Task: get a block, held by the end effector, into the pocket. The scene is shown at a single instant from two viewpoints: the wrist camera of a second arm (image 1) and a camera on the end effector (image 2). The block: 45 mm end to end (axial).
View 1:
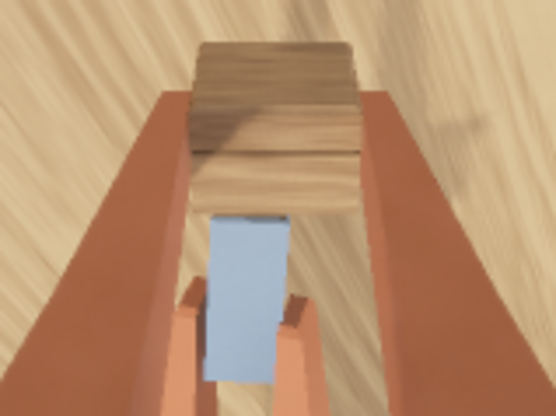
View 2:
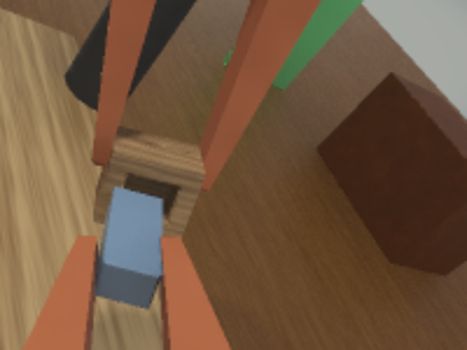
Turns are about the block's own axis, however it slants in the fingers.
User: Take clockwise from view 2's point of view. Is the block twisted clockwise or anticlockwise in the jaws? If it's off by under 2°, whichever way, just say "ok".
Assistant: clockwise
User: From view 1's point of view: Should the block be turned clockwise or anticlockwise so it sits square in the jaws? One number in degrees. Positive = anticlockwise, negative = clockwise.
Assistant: -15
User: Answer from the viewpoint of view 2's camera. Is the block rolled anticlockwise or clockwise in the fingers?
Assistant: clockwise
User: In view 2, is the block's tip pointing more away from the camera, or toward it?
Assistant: away
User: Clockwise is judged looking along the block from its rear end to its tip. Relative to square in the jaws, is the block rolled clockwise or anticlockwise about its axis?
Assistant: clockwise
